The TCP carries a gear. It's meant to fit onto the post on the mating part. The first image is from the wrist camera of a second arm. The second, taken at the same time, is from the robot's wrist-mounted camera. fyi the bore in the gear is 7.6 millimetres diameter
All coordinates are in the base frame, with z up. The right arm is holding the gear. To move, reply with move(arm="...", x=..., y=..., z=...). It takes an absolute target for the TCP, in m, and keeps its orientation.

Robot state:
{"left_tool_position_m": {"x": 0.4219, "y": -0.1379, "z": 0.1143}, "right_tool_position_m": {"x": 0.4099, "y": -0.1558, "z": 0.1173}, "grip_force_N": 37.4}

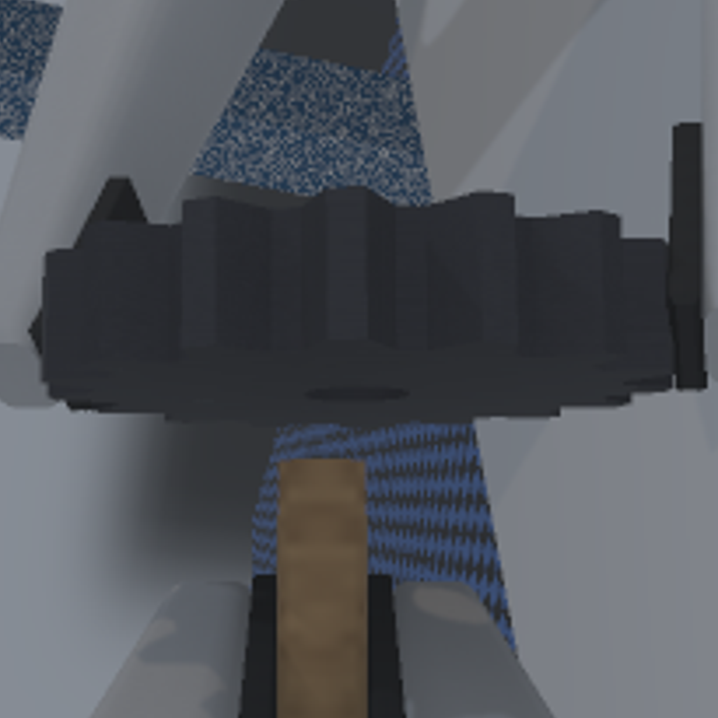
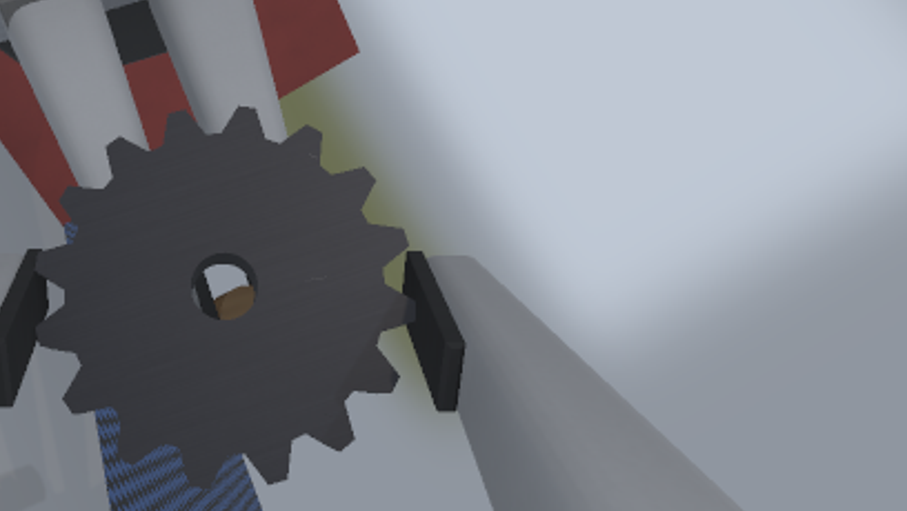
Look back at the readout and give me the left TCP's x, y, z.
{"x": 0.4219, "y": -0.1379, "z": 0.1143}
